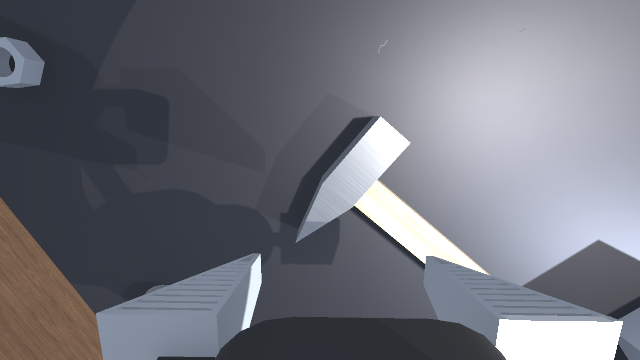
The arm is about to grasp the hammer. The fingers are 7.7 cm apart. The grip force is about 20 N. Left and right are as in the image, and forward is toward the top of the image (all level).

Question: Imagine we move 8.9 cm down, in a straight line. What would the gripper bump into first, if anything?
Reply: The hammer

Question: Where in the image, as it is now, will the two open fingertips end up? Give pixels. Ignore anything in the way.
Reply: [284, 210] and [386, 211]

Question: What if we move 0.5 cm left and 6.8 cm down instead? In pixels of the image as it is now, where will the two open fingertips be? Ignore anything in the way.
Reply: [272, 219] and [384, 220]

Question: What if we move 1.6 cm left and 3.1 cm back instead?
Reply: [231, 325] and [387, 328]
